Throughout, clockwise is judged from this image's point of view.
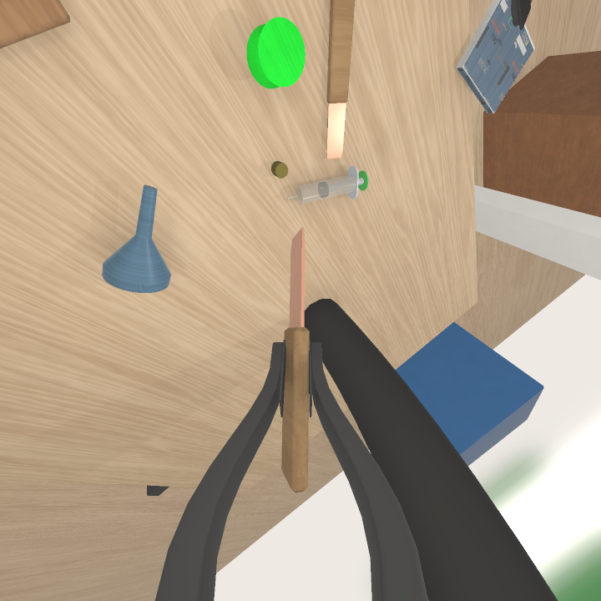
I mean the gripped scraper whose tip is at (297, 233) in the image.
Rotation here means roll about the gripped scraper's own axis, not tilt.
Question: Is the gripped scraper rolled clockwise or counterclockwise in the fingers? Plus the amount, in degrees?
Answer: clockwise, 18.0°

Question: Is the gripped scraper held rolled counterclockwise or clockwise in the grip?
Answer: clockwise
